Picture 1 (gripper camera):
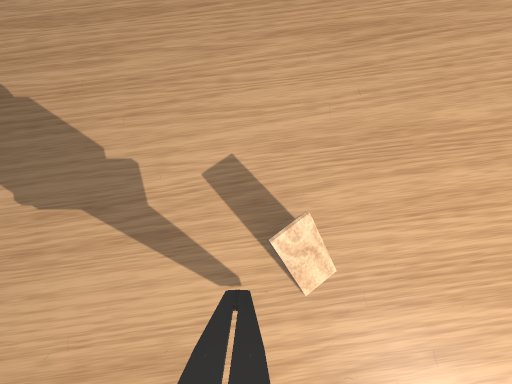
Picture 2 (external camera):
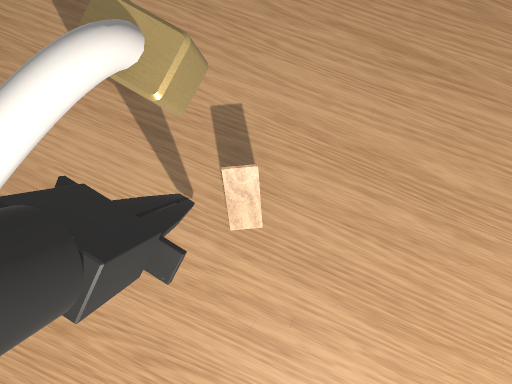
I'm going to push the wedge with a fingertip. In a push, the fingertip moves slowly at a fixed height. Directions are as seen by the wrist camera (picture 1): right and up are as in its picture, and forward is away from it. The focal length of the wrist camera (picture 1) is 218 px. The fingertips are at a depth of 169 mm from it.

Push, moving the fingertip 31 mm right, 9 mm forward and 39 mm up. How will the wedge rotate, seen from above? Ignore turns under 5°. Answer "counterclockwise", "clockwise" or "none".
clockwise
